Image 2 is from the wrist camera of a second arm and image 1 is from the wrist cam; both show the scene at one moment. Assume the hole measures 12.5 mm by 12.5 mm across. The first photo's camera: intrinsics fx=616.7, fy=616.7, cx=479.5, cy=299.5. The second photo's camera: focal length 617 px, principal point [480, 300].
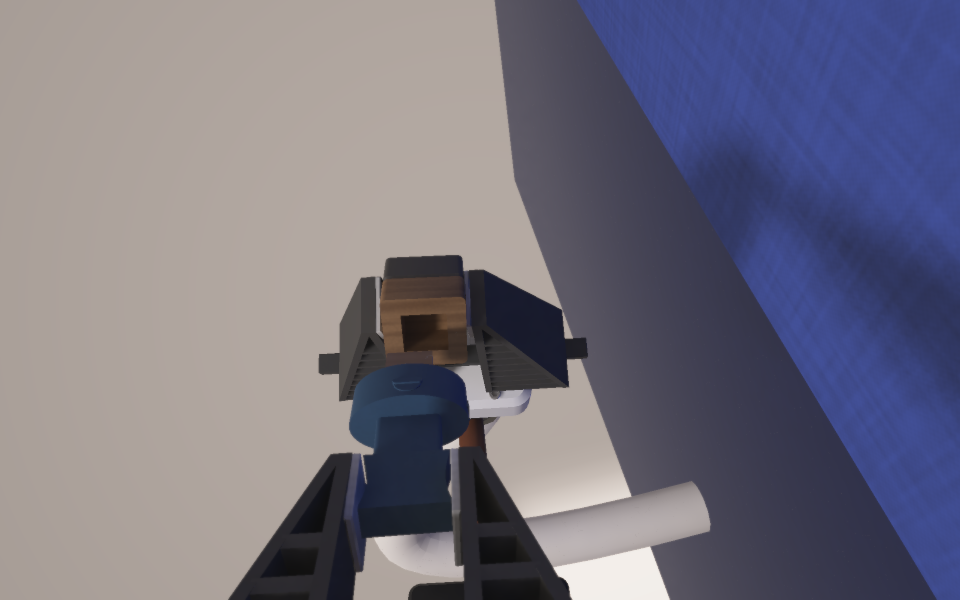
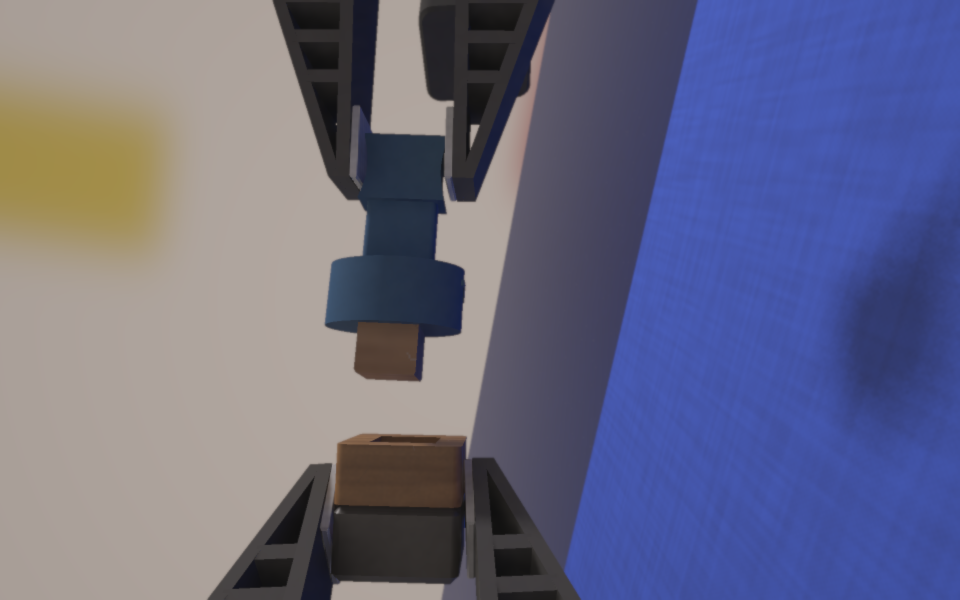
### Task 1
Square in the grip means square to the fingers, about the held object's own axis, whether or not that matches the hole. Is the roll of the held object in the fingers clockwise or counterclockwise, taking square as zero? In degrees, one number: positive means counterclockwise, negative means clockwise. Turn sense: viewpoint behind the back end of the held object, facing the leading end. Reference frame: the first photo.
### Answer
+0.1
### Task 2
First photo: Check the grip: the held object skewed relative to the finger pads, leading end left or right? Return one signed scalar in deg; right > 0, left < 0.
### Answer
-1.4
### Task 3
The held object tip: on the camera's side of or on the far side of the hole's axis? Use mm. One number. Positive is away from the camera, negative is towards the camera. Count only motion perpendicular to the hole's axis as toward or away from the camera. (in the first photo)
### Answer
+3.0
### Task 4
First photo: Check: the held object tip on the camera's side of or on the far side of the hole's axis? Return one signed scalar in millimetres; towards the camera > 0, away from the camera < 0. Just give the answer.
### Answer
-3.0
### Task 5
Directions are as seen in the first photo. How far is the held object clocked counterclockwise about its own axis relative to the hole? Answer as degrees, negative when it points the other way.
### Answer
-0.2
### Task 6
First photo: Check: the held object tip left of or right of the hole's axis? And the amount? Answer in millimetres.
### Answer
Left, 3.3 mm
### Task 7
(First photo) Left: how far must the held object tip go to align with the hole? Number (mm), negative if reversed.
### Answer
-3.3
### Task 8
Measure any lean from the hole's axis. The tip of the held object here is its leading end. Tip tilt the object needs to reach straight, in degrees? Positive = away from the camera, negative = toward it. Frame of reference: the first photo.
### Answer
-6.9°
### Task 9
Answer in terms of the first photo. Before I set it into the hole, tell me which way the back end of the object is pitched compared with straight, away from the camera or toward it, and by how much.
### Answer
Toward the camera by 6.9°
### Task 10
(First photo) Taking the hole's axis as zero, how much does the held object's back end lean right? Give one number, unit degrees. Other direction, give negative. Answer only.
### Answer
+0.7
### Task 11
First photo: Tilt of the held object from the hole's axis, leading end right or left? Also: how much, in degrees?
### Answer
Left, 0.7°
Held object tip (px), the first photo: [411, 370]
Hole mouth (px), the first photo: [425, 333]
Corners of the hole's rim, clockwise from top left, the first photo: [400, 315], [446, 313], [448, 349], [404, 351]
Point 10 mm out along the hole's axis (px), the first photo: [424, 356]
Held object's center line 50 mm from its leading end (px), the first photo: [406, 516]
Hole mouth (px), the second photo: [407, 439]
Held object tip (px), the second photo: [389, 377]
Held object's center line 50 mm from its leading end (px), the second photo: [408, 146]
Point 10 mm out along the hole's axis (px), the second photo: [408, 388]
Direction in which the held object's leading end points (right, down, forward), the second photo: [-0.05, 0.97, -0.25]
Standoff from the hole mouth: 12.2 mm
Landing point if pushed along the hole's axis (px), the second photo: [386, 440]
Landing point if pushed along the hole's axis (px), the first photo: [412, 341]
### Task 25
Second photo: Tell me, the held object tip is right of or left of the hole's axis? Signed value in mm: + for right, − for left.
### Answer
-4.0
